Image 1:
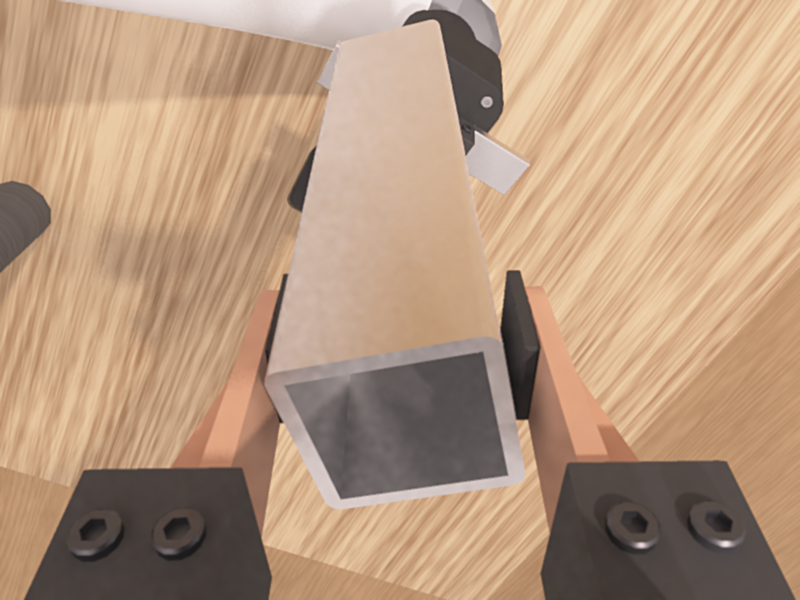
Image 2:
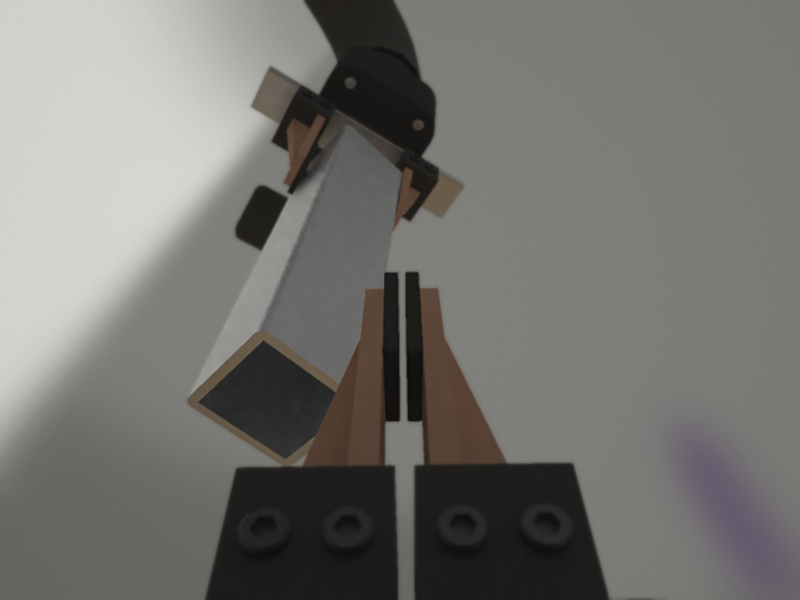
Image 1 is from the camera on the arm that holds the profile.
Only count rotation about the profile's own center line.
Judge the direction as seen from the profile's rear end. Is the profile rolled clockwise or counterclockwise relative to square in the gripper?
Counterclockwise
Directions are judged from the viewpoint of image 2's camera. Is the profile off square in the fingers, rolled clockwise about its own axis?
Yes
